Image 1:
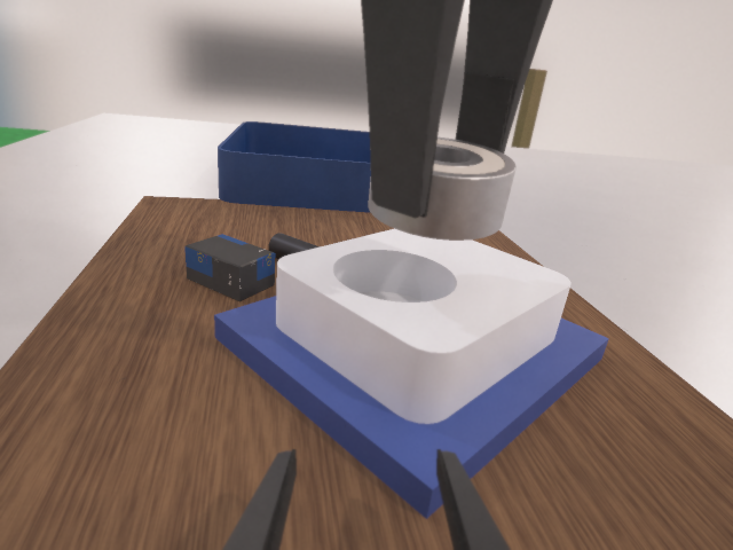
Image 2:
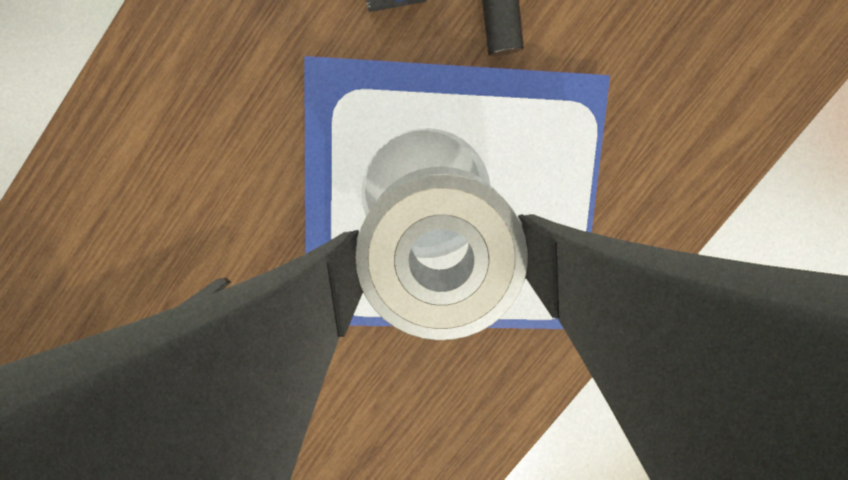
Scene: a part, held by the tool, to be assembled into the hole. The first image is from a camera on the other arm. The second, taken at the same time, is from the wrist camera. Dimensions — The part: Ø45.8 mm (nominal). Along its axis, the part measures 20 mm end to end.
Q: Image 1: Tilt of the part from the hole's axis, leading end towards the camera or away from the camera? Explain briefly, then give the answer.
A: Leading end at [434, 210]
10 mm back along its center line: [439, 182]
If it were straight, that would be at [439, 182]
The difference has a component of 0.6 px towards the camera
At about 0.67 px/mm, that's 0.6 / 0.67 = 0.9 mm
Its rear end leans asin(0.9 / 10) = 5° that way, so its leading end points away from the camera
So: Away
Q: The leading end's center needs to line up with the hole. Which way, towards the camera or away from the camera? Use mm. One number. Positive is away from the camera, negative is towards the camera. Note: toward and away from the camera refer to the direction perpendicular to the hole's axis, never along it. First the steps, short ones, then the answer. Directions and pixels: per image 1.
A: Leading end at [434, 210], hole at [394, 273]
Gap along the axis ≈ 27.4 mm
Pushed straight in, it lands at [422, 282]
Its miss has a component of 5.5 px towards the camera
Scale that way ≈ 1.1 px/mm
Offset = 5.5 / 1.1 = 5.0 mm
So: 5.0
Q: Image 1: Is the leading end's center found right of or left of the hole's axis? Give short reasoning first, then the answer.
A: Leading end at [434, 210], hole at [394, 273]
Gap along the axis ≈ 27.4 mm
Pushed straight in, it lands at [422, 282]
Its miss has a component of 29.1 px right
Scale that way ≈ 2.71 px/mm
Offset = 29.1 / 2.71 = 10.7 mm
So: Right
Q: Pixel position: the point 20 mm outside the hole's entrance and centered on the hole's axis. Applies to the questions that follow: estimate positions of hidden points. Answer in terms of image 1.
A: [401, 222]
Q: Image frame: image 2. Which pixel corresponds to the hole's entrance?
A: [427, 195]
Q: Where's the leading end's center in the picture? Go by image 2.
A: [439, 242]
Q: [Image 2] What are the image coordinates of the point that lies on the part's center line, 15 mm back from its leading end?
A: [441, 256]
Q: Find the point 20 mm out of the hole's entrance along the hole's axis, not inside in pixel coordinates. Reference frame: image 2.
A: [431, 201]
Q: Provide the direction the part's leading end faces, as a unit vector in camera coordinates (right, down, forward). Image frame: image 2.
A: [0.01, -0.25, 0.97]
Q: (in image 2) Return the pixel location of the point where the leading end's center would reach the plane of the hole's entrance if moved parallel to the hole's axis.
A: [432, 227]
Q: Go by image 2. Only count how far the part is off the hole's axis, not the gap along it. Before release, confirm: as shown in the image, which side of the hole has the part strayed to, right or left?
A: Right
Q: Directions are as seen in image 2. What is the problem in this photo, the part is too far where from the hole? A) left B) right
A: B
